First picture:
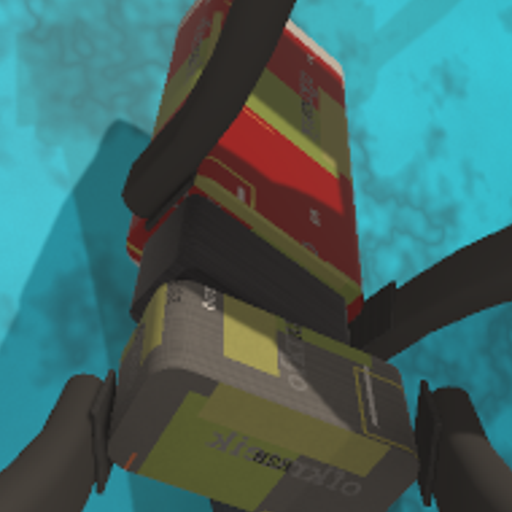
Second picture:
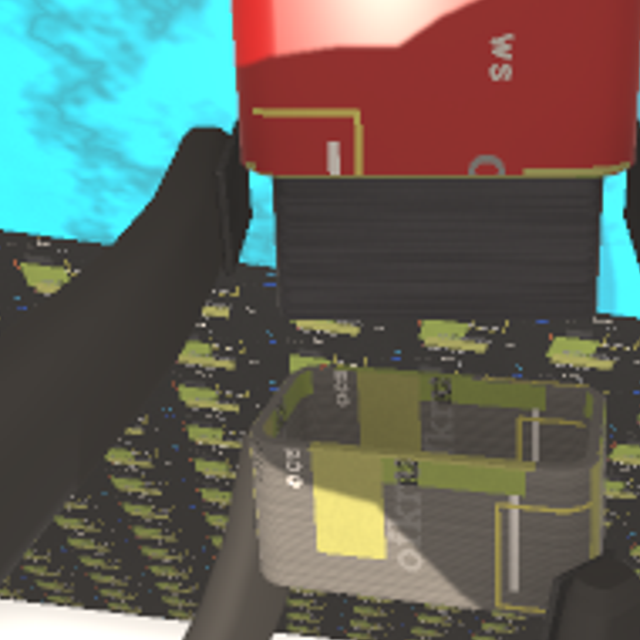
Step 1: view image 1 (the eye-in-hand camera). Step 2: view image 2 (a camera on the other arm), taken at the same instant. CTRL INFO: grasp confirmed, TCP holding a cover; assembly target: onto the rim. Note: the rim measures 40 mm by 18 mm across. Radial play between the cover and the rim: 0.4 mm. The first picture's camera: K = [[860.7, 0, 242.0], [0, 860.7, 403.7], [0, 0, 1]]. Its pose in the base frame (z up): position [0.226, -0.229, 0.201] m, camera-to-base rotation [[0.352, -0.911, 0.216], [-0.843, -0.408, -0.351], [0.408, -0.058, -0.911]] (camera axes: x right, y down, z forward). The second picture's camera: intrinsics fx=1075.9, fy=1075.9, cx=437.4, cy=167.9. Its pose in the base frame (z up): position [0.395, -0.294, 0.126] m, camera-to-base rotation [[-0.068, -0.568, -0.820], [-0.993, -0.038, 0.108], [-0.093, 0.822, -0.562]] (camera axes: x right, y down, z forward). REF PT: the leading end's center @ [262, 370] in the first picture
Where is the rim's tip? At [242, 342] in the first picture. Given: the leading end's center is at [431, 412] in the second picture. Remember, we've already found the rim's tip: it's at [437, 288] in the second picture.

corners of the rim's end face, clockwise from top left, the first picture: [183, 250], [357, 368], [292, 419], [123, 314]
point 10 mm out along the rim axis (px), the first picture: [240, 379]
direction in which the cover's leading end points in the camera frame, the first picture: [-0.01, -0.69, 0.73]
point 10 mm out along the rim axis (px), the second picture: [437, 355]
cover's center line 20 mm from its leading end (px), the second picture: [435, 544]
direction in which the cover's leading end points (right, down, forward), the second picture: [-0.02, -0.96, -0.29]
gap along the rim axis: 14 mm
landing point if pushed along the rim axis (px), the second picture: [431, 313]
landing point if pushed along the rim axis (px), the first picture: [265, 316]
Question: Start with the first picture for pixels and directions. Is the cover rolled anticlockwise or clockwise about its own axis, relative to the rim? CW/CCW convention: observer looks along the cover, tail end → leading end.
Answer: anticlockwise
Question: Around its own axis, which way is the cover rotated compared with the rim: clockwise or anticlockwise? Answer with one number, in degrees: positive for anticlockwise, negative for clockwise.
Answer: 12
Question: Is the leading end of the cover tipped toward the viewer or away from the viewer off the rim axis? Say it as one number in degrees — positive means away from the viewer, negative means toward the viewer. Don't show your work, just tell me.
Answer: 1
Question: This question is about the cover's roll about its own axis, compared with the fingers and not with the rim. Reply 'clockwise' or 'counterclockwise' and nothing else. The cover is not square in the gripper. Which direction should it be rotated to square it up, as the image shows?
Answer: counterclockwise
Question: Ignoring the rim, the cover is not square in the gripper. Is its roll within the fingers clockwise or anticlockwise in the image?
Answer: Clockwise
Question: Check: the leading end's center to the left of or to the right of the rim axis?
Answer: right
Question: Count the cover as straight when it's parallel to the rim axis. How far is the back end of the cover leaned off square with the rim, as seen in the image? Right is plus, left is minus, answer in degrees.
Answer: 3°
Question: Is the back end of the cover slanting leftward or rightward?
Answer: It slants rightward.
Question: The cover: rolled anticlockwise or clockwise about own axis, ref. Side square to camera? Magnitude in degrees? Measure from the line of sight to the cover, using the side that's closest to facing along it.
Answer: clockwise, 30 degrees
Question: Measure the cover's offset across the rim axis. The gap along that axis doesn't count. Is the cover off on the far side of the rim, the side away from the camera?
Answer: No
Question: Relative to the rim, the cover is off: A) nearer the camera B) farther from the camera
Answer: A
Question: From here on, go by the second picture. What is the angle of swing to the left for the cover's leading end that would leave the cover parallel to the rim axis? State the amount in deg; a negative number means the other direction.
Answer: -1
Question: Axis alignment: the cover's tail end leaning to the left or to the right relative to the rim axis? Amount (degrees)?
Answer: right, 1 degree
